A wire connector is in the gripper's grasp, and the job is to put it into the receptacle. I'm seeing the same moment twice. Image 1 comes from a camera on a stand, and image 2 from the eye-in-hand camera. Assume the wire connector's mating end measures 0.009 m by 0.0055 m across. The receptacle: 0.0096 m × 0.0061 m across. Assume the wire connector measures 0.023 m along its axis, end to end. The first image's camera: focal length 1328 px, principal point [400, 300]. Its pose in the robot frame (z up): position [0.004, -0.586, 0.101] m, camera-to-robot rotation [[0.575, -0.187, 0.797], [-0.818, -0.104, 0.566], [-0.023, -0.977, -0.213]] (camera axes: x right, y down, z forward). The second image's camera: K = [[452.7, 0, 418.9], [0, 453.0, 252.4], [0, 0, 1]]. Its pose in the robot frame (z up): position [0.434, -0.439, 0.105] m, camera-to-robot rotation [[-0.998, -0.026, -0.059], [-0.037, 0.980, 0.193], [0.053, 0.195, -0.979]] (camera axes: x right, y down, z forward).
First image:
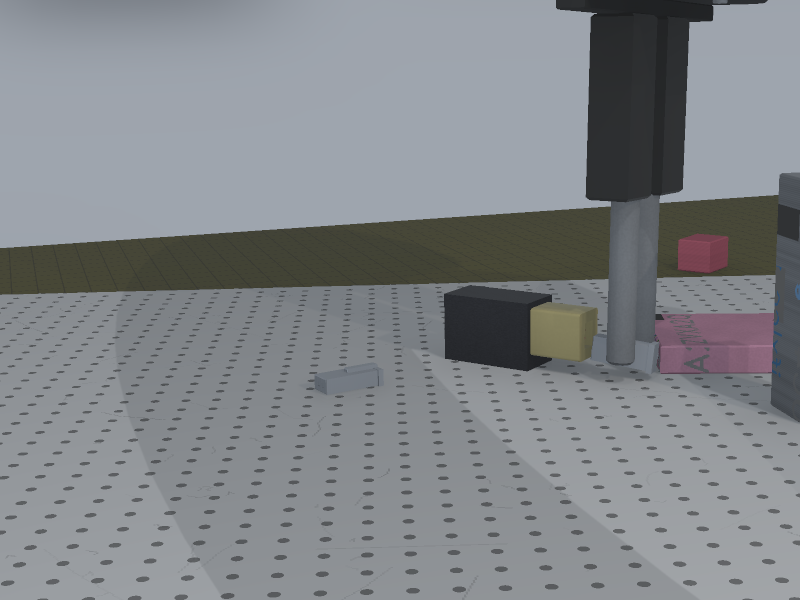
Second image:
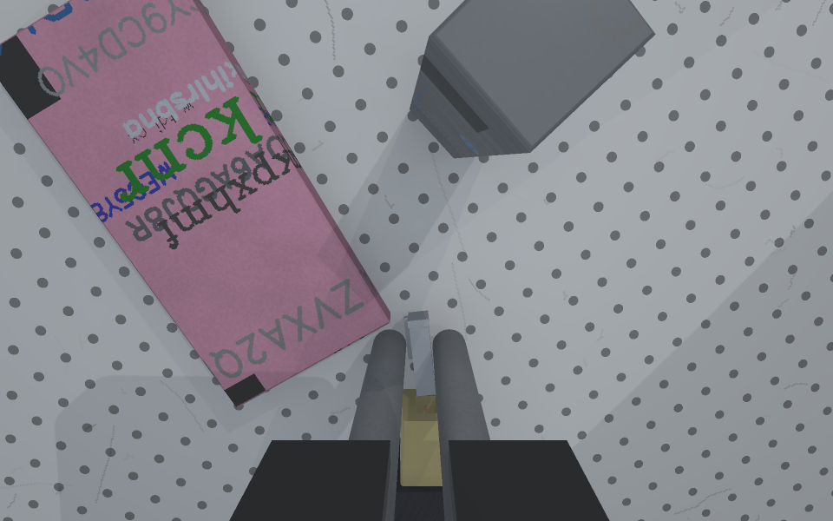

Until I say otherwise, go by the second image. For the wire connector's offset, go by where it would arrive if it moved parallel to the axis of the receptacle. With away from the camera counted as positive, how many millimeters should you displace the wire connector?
-4.1 mm
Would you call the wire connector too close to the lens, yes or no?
No
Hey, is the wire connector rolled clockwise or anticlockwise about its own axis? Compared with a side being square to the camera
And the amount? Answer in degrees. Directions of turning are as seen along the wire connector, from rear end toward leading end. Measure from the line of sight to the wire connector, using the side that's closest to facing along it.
2° clockwise
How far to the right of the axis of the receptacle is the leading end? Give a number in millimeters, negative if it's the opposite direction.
-0.3
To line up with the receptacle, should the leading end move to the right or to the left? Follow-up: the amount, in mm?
0.3 mm right
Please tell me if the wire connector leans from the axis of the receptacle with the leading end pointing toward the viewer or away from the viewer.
toward
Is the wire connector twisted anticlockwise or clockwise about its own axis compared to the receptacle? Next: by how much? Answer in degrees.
3° clockwise
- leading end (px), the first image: [594, 346]
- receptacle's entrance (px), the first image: [588, 334]
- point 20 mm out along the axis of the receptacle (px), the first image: [639, 341]
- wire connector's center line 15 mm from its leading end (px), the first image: [634, 354]
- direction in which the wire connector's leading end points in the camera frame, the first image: [-0.89, -0.17, 0.43]
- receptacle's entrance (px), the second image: [426, 404]
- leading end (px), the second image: [426, 389]
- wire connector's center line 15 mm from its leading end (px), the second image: [420, 341]
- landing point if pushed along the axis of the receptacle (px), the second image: [426, 396]
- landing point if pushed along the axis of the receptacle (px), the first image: [588, 345]
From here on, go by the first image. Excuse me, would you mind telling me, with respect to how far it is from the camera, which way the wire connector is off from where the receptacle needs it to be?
Too far from the camera
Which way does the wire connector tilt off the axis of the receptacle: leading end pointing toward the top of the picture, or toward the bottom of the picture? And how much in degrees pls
3° up
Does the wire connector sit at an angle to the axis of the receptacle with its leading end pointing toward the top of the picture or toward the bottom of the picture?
up
